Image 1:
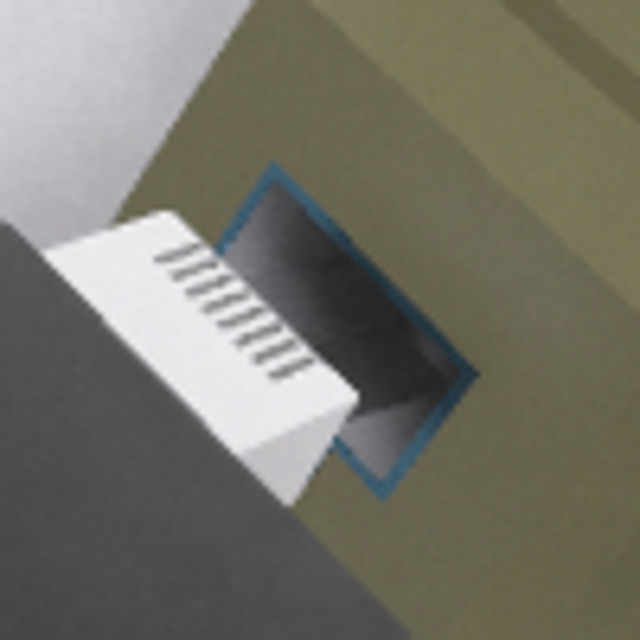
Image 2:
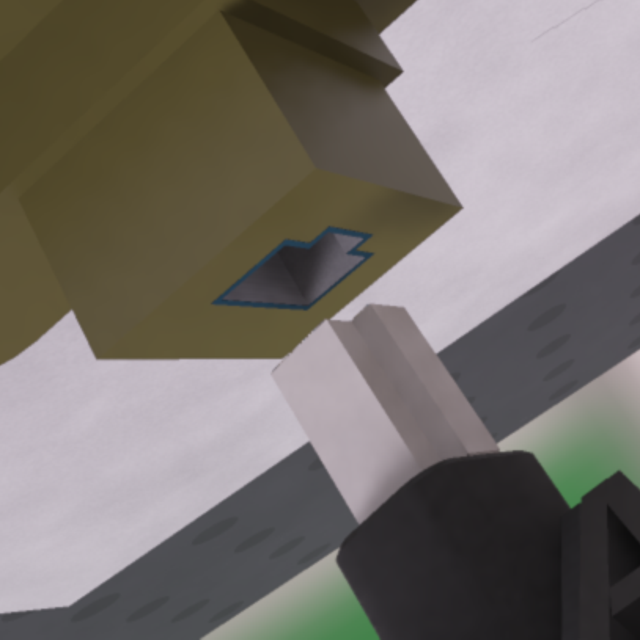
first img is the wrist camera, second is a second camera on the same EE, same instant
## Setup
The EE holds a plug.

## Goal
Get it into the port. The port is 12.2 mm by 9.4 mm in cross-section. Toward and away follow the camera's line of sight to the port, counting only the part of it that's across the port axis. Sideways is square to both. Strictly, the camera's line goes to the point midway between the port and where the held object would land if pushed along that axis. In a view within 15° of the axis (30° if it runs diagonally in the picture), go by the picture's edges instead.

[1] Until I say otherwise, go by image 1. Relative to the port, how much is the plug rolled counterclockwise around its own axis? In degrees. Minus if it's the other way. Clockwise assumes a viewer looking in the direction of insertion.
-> +2
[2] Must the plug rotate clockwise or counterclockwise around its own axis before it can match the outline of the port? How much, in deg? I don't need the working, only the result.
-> 2° clockwise
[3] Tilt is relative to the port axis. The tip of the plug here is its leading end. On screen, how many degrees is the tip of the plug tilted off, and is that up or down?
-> 5°, up
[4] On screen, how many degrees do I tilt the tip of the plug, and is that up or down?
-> 5°, down
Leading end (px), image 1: (231,352)
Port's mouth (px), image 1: (326,326)
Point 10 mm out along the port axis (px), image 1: (200,359)
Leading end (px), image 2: (341,346)
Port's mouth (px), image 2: (297,277)
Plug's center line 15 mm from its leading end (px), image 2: (437,498)
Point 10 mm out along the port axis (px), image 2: (354,375)
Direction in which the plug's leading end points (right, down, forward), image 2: [-0.57, -0.71, 0.41]
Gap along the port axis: 7.3 mm
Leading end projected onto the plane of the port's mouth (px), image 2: (299,275)
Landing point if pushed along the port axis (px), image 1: (323,328)
